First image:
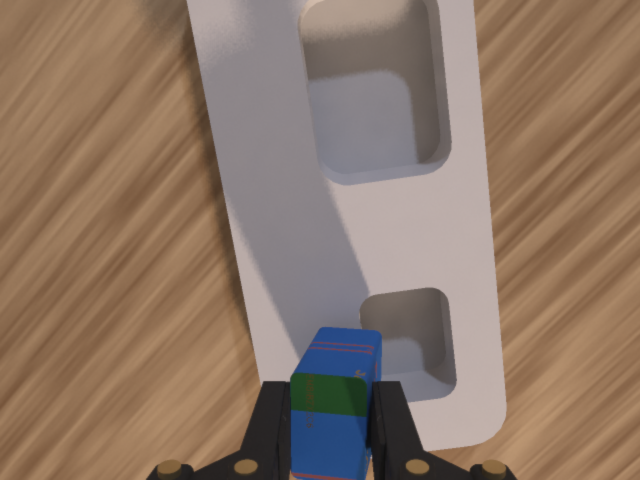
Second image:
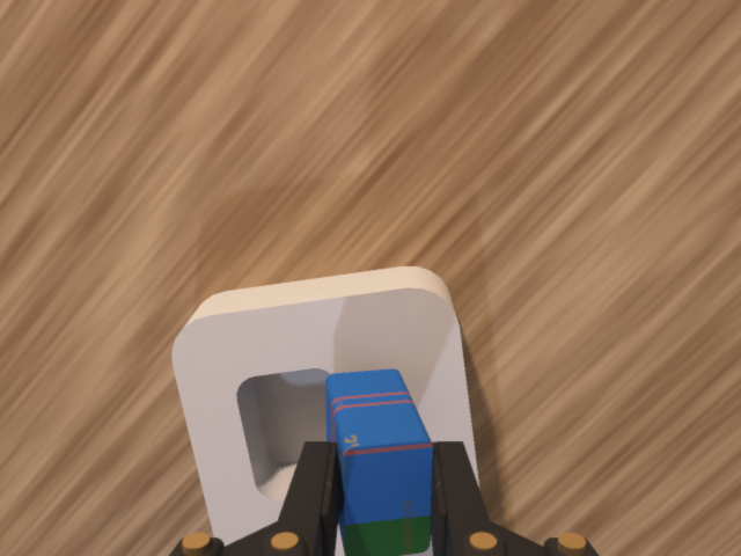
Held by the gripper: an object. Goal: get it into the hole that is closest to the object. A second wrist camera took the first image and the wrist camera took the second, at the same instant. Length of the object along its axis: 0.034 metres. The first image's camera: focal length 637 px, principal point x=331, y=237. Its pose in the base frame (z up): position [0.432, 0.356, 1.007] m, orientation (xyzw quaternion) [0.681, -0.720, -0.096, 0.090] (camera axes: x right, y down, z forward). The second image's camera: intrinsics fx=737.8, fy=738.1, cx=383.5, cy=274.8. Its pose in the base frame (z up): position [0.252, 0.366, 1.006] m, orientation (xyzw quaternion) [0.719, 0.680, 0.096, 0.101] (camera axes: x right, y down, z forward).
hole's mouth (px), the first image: x=408, y=347
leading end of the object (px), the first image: x=349, y=374
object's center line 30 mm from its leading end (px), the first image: x=330, y=421
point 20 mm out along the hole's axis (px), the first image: x=417, y=378
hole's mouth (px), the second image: x=295, y=436
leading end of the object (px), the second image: x=363, y=421
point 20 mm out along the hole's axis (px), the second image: x=286, y=475
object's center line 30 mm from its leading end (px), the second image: x=384, y=490
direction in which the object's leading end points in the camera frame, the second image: [-0.18, -0.33, 0.93]
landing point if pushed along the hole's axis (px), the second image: x=363, y=413
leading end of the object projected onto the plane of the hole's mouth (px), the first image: x=348, y=367
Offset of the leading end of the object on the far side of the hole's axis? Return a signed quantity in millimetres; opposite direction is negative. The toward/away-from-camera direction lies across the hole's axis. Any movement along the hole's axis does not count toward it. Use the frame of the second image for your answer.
-9.4
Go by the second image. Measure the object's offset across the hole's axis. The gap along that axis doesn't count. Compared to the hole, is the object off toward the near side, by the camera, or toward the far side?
Toward the near side, 9.4 mm.
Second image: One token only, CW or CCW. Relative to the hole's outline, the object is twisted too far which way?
CW
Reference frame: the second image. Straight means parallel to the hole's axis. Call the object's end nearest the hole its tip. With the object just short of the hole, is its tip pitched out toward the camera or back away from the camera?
Out toward the camera
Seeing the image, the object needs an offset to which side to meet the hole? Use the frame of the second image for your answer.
The left
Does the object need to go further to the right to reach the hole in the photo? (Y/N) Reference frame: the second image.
N
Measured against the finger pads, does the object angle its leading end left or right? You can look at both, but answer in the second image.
left
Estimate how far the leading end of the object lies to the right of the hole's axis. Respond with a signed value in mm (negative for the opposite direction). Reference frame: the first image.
-19.1
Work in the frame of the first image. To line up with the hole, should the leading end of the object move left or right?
right
